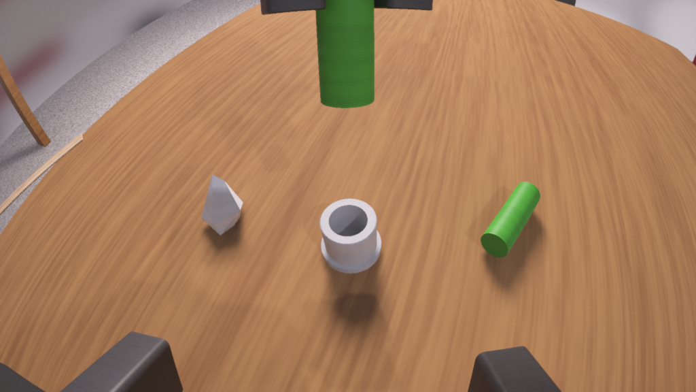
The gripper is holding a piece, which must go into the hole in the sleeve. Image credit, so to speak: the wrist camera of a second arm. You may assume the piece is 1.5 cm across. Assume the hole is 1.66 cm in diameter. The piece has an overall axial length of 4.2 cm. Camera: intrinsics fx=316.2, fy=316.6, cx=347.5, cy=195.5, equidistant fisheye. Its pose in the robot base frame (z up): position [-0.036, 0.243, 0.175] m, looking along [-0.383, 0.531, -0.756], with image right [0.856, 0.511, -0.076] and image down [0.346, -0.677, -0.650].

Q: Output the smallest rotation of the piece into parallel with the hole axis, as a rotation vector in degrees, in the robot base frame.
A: [15, 6, 0]
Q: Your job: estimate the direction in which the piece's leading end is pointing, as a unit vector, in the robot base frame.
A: [0.10, -0.25, -0.96]
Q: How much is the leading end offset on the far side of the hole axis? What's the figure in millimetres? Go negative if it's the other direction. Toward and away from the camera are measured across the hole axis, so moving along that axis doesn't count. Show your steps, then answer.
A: Leading end at (347,99), hole at (348,220)
Gap along the axis ≈ 60.0 mm
Pushed straight in, it lands at (358,225)
Its miss has a component of 6.7 px toward the camera
Scale that way ≈ 1.94 px/mm
Offset = 6.7 / 1.94 = 3.5 mm
Answer: -3.5
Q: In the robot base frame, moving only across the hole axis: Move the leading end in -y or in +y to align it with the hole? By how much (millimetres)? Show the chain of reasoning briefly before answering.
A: Move right ≈ -4.1 mm, along [0.82, 0.58, 0.00]
Move away from the camera ≈ 3.5 mm, along [-0.58, 0.82, 0.00]
y: -4.1 × 0.58 + 3.5 × 0.82 = 0.5 mm
Answer: +y, 0.5 mm
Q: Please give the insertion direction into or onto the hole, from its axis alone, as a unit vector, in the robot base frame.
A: [0.00, 0.00, -1.00]
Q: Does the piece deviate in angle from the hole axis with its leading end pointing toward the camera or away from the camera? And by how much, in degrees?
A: toward, 15 deg
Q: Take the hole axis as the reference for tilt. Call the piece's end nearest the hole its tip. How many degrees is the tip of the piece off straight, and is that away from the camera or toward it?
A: 15°, toward the camera
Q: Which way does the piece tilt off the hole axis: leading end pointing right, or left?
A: left
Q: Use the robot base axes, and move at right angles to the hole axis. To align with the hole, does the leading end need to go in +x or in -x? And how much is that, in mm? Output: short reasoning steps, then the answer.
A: Move right ≈ -4.1 mm, along [0.82, 0.58, 0.00]
Move away from the camera ≈ 3.5 mm, along [-0.58, 0.82, 0.00]
x: -4.1 × 0.82 + 3.5 × -0.58 = -5.4 mm
Answer: -x, 5.4 mm
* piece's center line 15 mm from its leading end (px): (345,46)
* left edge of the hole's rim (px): (328,222)
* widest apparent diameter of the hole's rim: 39 px
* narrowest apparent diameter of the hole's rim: 31 px
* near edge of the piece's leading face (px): (349,108)
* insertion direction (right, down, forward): [0.08, 0.65, 0.76]
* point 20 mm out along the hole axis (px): (344,188)
